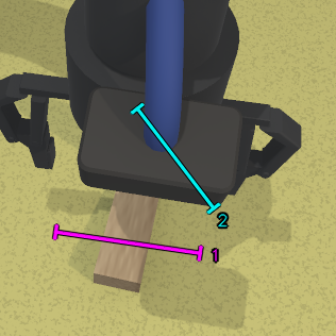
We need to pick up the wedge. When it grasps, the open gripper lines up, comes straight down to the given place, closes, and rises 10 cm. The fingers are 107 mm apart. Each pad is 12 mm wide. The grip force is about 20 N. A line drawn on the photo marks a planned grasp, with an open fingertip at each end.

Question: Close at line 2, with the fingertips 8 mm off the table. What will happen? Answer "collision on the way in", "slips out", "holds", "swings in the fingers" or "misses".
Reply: misses
